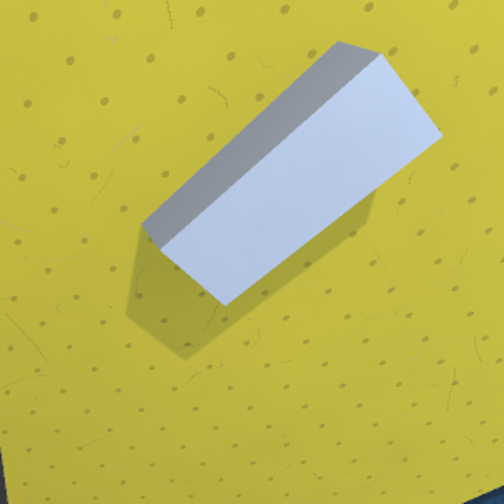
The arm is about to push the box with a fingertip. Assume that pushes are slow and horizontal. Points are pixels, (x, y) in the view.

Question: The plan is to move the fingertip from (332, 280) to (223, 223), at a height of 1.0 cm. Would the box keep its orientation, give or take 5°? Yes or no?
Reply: No

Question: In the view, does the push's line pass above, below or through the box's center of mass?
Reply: Below it

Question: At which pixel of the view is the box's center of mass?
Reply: (276, 184)

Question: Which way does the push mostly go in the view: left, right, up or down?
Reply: left
